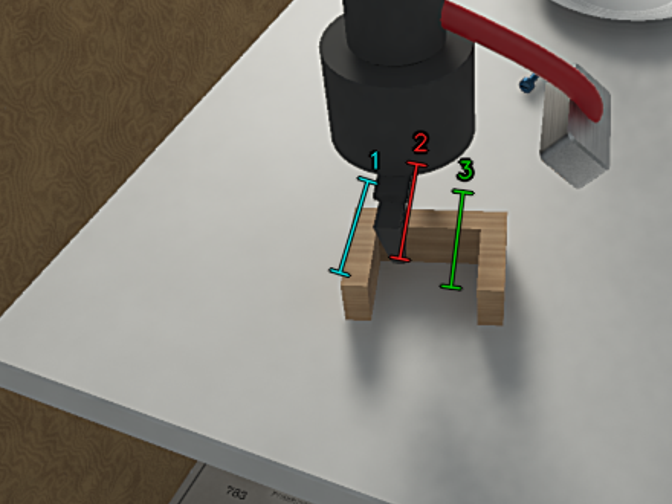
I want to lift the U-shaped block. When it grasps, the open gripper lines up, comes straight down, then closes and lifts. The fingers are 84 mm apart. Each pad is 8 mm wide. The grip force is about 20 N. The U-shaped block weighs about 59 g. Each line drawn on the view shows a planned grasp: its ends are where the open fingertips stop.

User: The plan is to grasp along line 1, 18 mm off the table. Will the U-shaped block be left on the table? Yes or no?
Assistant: Yes
